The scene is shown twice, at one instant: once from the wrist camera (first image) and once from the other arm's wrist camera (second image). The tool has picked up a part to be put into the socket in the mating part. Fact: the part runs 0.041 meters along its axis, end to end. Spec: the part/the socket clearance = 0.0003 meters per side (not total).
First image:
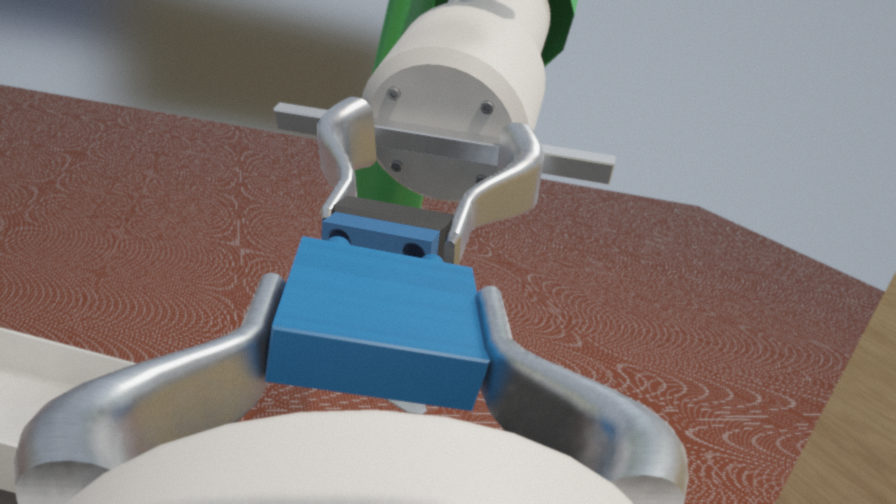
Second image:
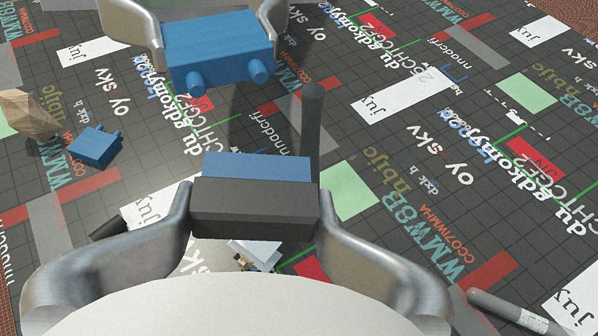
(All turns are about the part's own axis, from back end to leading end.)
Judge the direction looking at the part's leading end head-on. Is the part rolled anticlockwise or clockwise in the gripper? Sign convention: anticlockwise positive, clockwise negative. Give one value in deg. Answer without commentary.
8
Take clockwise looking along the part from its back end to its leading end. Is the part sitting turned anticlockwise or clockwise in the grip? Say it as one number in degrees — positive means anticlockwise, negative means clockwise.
-8
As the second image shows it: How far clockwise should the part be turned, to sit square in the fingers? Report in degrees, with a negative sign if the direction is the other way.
8
